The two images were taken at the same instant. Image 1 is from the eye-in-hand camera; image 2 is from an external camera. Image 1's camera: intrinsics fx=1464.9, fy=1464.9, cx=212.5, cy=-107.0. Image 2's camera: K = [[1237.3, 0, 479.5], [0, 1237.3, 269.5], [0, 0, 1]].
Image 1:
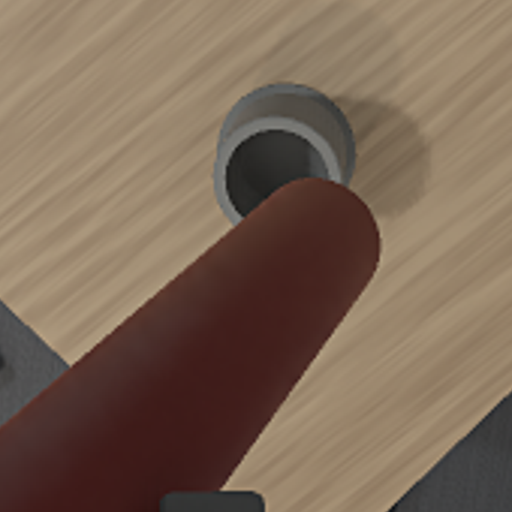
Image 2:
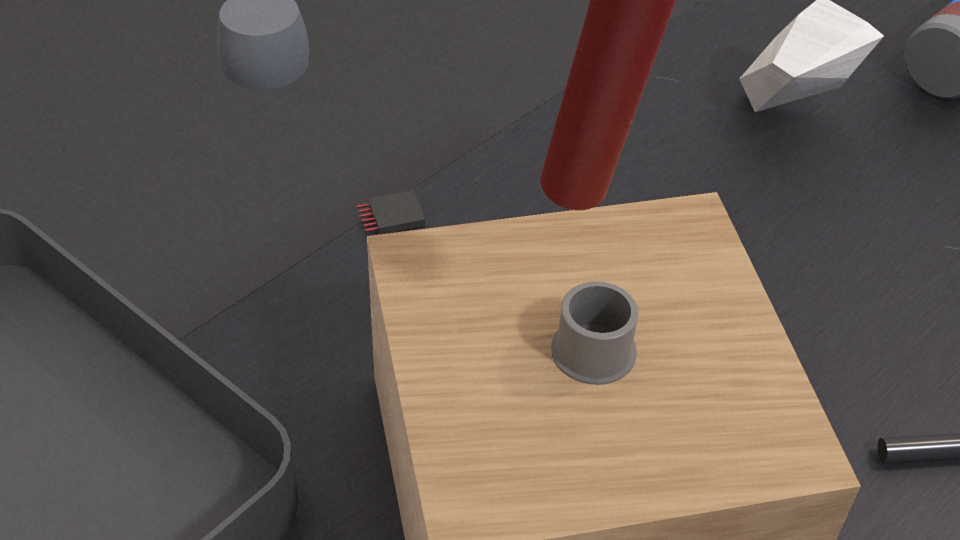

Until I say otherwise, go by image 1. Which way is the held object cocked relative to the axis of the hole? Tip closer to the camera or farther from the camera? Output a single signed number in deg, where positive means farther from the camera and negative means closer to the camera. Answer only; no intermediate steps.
+1
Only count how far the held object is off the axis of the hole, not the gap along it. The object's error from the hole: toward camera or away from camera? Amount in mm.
Toward camera, 9.9 mm.
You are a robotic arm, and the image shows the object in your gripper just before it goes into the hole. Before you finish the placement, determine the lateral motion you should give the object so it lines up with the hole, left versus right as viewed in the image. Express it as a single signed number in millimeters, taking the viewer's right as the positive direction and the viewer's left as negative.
-10.1 mm
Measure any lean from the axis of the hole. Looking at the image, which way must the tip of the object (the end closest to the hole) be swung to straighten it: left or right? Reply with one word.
left
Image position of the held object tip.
[317, 241]
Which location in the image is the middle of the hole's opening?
[277, 180]
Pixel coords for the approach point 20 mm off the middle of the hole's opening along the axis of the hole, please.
[267, 210]
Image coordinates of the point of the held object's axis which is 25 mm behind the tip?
[277, 284]
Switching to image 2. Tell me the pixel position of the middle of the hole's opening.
[599, 309]
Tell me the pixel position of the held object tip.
[573, 183]
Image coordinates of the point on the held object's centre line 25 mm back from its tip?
[590, 131]
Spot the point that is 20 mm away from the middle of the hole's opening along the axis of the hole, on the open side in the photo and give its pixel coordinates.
[605, 270]
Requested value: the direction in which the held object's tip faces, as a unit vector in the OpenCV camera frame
[-0.14, 0.56, 0.82]
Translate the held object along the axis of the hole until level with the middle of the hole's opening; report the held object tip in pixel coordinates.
[559, 305]
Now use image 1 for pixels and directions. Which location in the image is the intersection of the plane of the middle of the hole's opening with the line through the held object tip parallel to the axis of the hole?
[335, 149]
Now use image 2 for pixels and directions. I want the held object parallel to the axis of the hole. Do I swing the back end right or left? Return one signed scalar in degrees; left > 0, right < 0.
+7
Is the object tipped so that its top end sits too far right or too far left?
right
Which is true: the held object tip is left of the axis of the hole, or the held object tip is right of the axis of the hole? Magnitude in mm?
14.1 mm left
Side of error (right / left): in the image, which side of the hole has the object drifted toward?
Left
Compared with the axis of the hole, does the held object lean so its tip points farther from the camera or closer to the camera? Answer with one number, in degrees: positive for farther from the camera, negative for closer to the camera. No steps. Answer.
+7
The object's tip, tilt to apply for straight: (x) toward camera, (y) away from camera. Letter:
x
